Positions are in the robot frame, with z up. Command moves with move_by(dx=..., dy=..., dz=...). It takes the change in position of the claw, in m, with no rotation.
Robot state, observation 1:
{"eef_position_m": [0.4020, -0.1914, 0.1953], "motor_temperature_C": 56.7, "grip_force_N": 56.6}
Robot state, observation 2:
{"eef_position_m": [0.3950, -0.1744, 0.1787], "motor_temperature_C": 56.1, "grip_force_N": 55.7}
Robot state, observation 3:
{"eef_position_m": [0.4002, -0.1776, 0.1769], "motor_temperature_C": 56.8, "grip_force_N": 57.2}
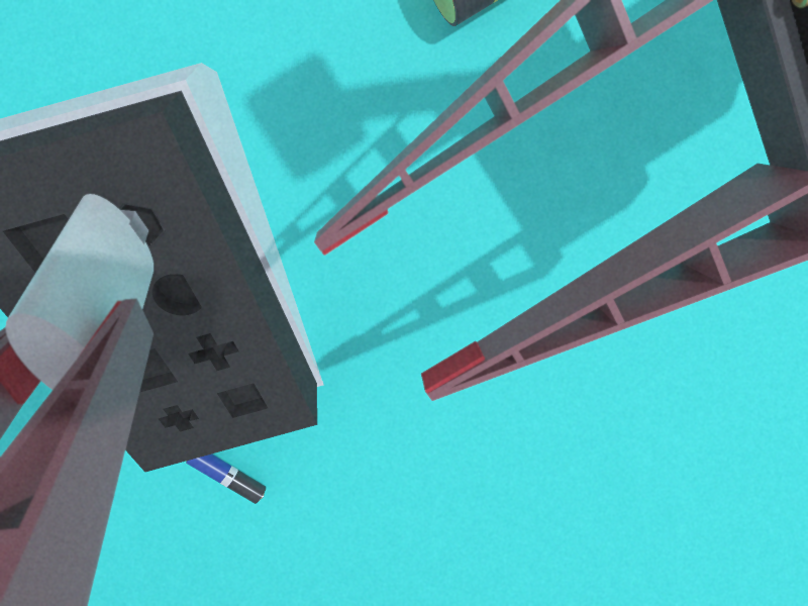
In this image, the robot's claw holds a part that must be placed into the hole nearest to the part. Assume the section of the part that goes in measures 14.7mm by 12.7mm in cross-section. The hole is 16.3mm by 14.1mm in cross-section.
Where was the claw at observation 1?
[0.4020, -0.1914, 0.1953]

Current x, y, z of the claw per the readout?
[0.4002, -0.1776, 0.1769]

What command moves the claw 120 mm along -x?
move_by(dx=-0.1200, dy=0.0000, dz=0.0000)
